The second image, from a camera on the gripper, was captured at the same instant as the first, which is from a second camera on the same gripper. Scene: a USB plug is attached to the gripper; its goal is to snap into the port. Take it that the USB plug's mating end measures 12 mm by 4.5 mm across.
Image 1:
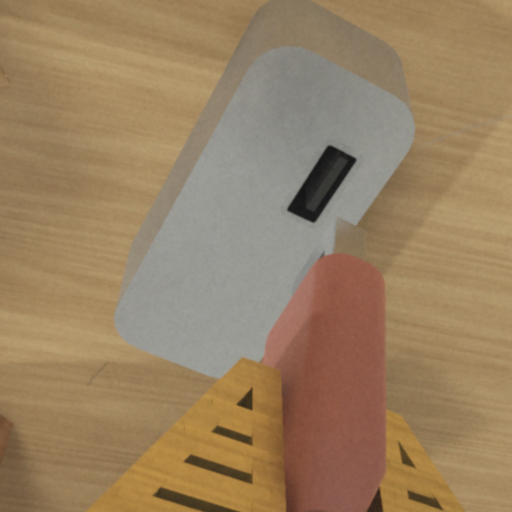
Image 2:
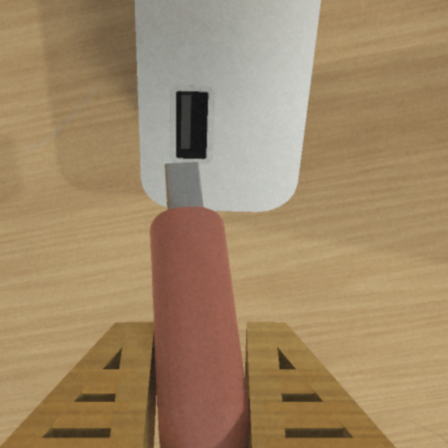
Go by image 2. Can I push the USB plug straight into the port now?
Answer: No. Swing the USB plug's back end 5 deg left, pivoting on its tip. Shift the USB plug 1 mm right. Then slide it straight in.
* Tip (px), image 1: (328, 257)
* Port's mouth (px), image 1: (321, 185)
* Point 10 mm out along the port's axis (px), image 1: (322, 224)
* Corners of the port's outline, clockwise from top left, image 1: (328, 143), (358, 158), (314, 223), (285, 210)
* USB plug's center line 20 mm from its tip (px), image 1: (320, 356)
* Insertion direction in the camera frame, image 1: [-0.02, -0.65, 0.76]
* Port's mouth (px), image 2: (191, 126)
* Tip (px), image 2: (182, 196)
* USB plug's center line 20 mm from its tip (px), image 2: (192, 305)
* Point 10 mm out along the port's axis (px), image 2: (190, 168)
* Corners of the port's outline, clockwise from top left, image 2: (175, 90), (208, 91), (206, 159), (175, 158)
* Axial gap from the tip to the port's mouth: 17 mm
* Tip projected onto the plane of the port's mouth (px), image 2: (186, 124)
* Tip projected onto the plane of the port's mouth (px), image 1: (325, 188)
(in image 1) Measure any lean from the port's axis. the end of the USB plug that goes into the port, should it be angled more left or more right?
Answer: left
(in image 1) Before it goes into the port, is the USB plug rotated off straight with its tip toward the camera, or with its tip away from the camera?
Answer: It's rotated with its tip away from the camera.
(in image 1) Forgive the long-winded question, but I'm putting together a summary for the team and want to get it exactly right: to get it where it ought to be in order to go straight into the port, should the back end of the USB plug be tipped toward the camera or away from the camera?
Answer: Away
